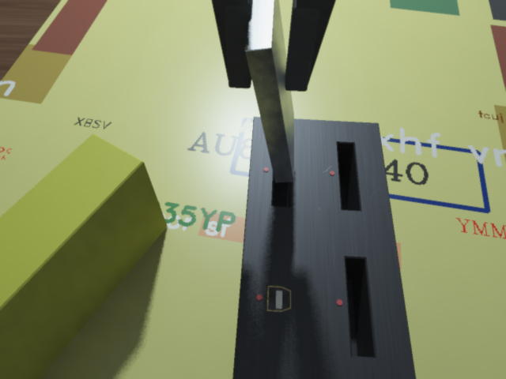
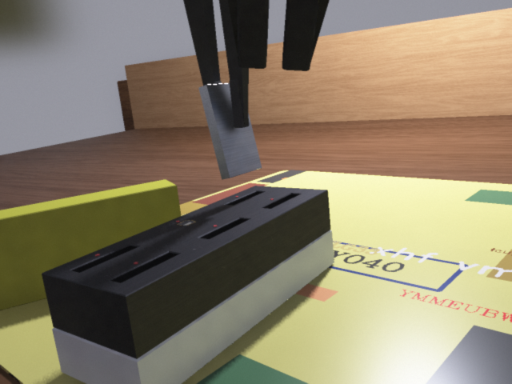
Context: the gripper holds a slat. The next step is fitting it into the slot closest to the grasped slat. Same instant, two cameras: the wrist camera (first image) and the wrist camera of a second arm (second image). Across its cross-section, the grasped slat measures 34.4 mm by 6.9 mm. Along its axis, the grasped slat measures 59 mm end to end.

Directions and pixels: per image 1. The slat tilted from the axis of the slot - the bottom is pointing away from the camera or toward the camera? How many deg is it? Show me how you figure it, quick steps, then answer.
If it were straight, the slat would be seen about 39° from end-on
It's seen about 41° from end-on
Its back end leans 41 - 39 = 2° away from the camera, so its bottom points toward the camera
Answer: toward, 2°
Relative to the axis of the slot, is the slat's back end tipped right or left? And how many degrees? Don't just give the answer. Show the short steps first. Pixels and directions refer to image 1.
Bottom at (285, 147)
50 mm back along its center line: (266, 37)
If it were straight, that would be at (299, 39)
The difference has a component of 33.0 px left
At about 3.41 px/mm, that's 33.0 / 3.41 = 9.7 mm
Its back end leans asin(9.7 / 50) = 11° that way, so its bottom points right
Answer: left, 11°
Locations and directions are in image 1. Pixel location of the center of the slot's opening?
(282, 170)
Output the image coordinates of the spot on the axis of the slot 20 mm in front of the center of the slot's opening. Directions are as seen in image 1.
(286, 140)
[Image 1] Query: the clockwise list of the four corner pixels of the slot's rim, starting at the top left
(275, 138), (291, 139), (290, 206), (272, 205)
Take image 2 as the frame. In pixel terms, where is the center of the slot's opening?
(245, 197)
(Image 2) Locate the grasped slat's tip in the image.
(242, 173)
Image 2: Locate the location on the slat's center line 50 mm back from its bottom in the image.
(223, 98)
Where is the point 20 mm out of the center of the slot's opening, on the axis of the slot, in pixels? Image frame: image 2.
(242, 167)
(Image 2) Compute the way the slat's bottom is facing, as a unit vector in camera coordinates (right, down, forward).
[0.24, 0.97, 0.09]
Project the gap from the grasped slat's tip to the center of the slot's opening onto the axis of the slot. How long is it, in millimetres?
16.1 mm
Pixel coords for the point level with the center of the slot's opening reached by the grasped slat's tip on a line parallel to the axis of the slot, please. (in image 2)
(245, 197)
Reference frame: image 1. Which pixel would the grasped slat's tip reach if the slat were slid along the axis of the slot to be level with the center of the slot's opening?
(282, 170)
